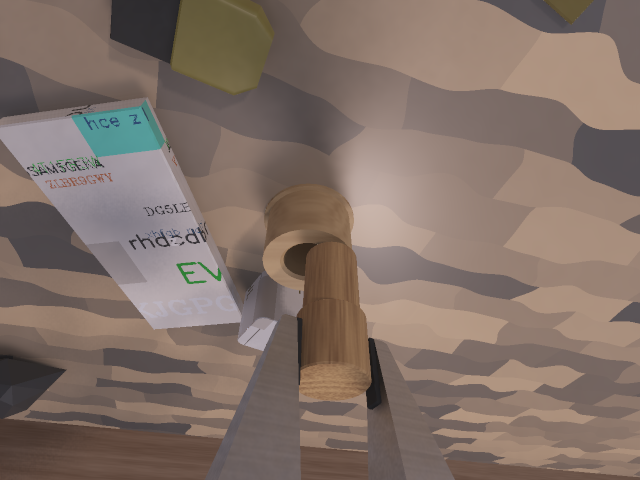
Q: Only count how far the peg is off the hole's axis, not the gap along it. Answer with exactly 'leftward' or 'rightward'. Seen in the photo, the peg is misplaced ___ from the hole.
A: rightward
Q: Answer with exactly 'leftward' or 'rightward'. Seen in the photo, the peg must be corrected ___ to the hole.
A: leftward
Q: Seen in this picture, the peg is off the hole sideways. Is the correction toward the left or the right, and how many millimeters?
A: Toward the left, 9 mm
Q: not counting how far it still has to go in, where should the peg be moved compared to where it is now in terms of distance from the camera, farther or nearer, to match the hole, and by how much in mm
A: farther, 6 mm
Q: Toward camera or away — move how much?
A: 6 mm away from the camera.
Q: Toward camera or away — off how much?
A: 6 mm toward the camera.
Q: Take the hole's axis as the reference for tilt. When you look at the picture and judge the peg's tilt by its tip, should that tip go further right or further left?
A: The tip should go further left.
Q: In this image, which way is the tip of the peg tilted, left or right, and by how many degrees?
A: Right, 2 degrees
